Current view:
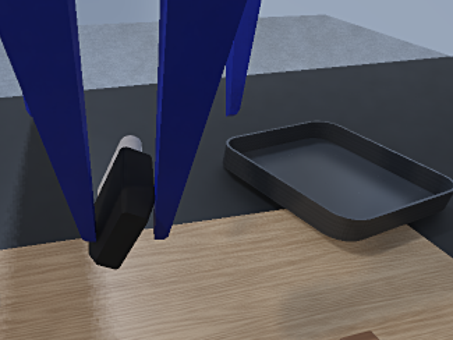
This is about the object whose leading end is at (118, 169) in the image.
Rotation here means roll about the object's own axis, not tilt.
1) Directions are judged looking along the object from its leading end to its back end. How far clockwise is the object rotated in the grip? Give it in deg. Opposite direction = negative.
-24

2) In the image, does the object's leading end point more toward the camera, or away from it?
Away
